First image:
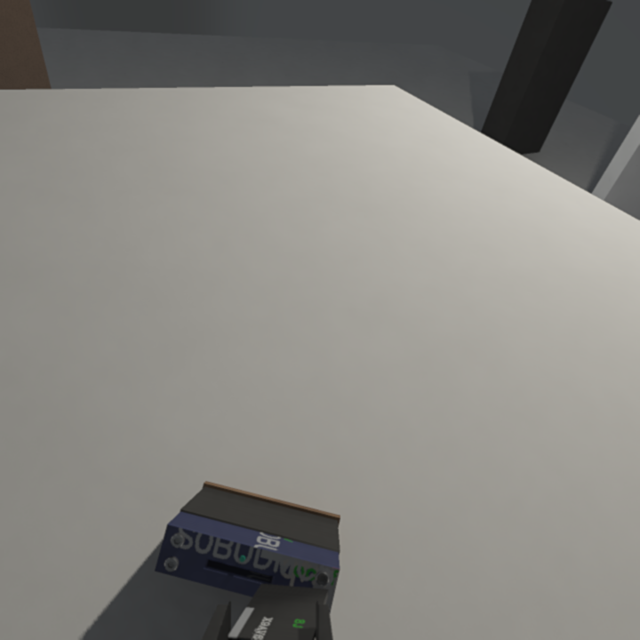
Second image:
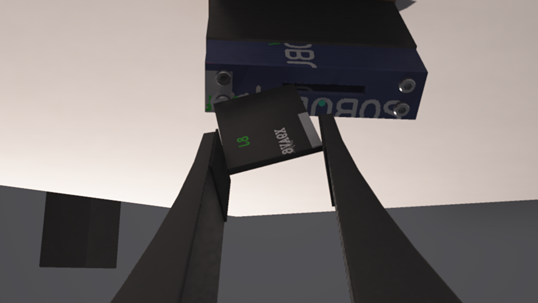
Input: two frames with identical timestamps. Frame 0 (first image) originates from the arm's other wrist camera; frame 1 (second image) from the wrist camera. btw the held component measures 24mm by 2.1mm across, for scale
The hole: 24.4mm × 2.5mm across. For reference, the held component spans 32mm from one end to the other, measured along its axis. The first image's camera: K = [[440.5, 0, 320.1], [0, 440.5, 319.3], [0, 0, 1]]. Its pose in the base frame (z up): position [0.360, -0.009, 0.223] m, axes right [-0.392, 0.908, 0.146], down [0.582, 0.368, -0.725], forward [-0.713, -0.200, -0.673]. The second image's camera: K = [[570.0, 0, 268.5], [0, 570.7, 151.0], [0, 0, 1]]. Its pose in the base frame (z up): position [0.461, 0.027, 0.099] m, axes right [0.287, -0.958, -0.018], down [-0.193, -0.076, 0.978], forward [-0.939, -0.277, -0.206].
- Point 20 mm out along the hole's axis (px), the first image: (226, 600)
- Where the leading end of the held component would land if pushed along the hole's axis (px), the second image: (254, 89)
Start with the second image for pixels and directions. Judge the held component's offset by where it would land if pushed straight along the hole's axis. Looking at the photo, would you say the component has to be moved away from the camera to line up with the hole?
Yes
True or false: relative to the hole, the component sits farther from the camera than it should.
False
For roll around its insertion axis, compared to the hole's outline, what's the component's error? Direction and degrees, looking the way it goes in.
Counterclockwise 14°
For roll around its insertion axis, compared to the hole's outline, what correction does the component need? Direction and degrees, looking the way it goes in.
Clockwise 14°
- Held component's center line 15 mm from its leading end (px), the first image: (283, 612)
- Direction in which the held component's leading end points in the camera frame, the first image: [0.17, 0.12, 0.98]
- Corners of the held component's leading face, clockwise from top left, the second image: (213, 103), (293, 82), (294, 89), (214, 109)
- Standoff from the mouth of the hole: 4 mm
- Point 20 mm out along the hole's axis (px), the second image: (331, 127)
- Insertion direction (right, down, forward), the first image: [0.01, 0.12, 0.99]
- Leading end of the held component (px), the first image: (294, 589)
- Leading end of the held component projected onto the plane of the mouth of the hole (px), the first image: (295, 584)
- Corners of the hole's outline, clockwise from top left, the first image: (207, 560), (272, 577), (271, 584), (205, 567)
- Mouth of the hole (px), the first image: (239, 572)
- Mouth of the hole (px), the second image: (323, 89)
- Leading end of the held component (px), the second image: (254, 96)
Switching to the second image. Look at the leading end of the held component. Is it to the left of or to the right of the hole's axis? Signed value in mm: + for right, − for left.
-20
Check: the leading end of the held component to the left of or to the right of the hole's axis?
Left
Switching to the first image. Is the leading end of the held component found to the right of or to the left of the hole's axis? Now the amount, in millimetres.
21 mm right
